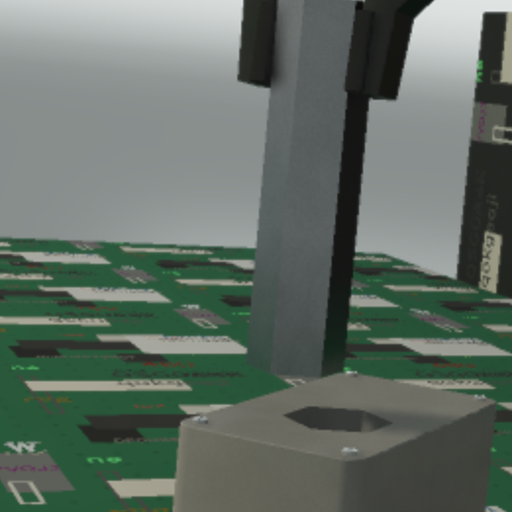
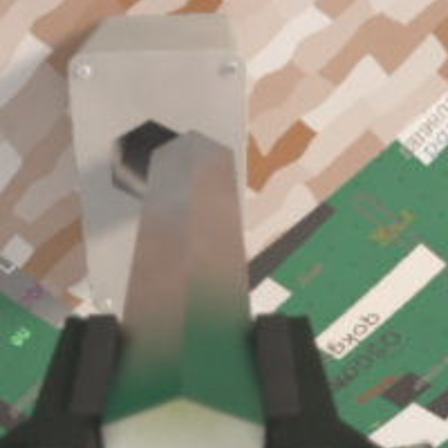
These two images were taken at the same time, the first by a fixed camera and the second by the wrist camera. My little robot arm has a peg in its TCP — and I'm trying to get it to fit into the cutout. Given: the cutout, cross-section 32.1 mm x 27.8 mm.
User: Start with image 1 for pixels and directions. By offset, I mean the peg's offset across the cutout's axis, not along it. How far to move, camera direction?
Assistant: 3 mm toward the camera.

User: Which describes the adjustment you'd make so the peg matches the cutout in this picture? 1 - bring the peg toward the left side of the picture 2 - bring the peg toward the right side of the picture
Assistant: 2

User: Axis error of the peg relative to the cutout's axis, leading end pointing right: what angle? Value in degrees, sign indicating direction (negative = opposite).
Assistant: 0

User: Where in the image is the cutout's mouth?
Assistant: (338, 419)

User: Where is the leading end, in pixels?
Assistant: (294, 367)

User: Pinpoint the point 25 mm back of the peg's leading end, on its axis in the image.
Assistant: (302, 281)

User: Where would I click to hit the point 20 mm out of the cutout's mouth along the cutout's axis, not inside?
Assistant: (344, 351)

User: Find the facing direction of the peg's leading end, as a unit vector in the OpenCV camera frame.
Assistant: [-0.10, 0.99, 0.08]

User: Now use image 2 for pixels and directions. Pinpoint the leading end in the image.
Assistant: (193, 171)

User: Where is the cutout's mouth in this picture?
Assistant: (152, 164)

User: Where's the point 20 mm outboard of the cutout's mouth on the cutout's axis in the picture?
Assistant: (147, 192)

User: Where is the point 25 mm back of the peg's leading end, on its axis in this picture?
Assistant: (192, 211)

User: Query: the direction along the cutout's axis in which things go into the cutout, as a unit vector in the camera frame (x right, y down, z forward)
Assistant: [0.03, -0.35, 0.94]

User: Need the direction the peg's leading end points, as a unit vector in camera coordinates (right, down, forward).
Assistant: [0.03, -0.35, 0.94]

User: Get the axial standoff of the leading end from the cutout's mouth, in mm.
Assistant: 13

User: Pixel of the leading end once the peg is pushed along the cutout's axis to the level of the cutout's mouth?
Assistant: (193, 154)

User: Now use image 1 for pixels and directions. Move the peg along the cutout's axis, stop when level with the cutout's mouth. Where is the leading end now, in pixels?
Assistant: (290, 412)

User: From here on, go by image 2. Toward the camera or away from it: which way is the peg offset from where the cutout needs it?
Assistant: Toward

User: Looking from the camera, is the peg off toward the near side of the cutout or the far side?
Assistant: Near side

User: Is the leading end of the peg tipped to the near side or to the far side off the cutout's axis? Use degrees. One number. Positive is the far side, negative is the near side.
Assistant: 0
